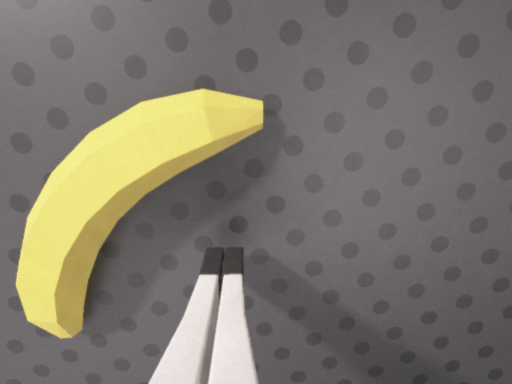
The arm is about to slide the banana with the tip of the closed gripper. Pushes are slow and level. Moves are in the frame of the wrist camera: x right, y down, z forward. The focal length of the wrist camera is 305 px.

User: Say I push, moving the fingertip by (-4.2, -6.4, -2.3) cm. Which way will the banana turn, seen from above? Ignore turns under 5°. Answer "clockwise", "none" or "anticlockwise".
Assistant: anticlockwise

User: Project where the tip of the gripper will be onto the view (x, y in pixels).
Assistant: (99, 95)

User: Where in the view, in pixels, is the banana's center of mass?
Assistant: (102, 207)

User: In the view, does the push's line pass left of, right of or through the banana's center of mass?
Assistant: Right of it

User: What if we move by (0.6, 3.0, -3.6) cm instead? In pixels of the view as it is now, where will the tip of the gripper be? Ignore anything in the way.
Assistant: (234, 383)

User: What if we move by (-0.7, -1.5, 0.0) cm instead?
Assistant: (208, 225)

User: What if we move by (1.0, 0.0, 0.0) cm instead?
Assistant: (249, 260)
